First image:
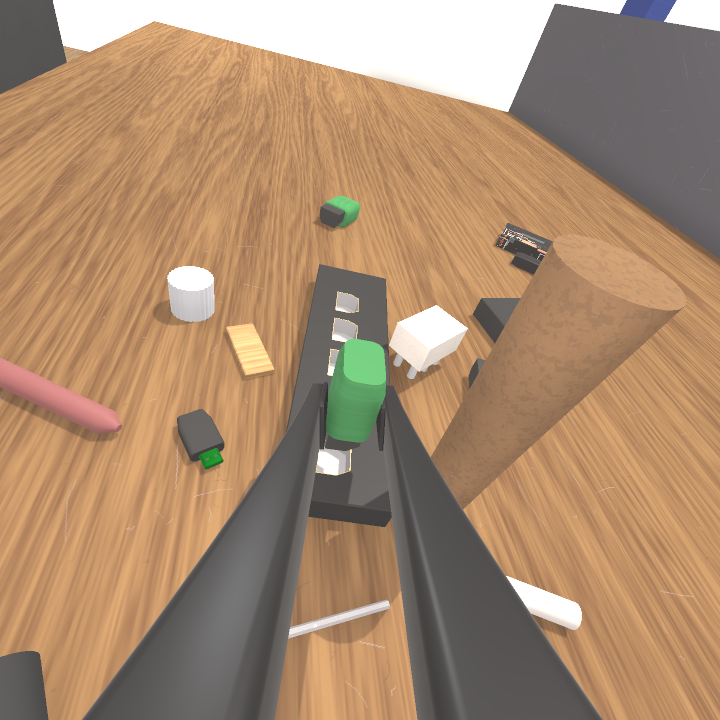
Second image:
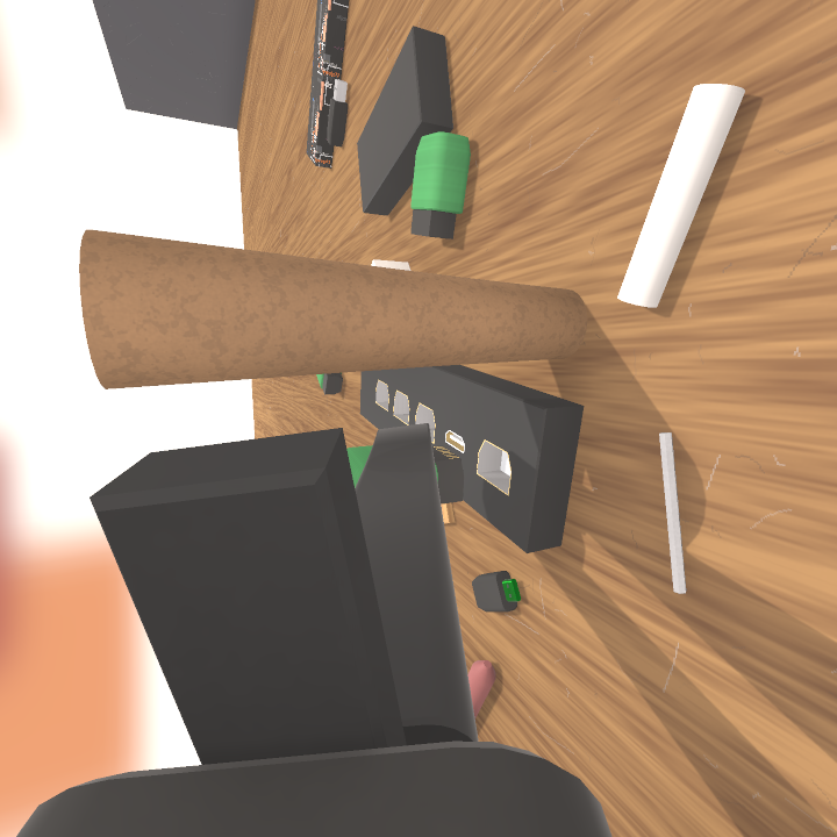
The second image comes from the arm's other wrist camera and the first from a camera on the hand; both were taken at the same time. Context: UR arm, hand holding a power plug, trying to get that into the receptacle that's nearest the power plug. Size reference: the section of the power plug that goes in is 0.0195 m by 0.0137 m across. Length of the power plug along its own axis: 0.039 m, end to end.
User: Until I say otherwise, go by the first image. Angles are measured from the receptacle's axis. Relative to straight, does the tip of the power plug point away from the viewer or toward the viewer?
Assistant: toward

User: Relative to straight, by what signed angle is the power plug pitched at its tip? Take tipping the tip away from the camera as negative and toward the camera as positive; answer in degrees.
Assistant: +2°

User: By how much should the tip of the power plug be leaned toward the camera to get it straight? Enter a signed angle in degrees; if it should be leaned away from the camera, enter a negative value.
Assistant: -2°
